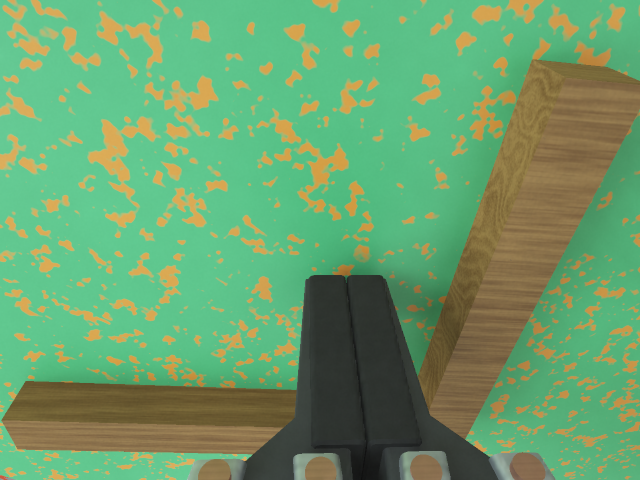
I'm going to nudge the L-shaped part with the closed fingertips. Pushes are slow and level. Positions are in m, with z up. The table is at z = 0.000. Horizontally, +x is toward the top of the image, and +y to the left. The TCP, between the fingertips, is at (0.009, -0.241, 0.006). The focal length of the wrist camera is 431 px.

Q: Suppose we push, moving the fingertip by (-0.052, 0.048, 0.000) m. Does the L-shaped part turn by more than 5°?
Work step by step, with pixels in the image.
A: The push goes from (343, 309) to (187, 432).
In the image, it goes mostly left.
The center of mass is at (340, 371).
The push's line passes above the center of mass.
Pushing left, above the center of mass, turns it counterclockwise.
Answer: Yes

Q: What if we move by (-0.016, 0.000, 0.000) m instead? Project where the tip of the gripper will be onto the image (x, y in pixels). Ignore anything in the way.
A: (341, 350)
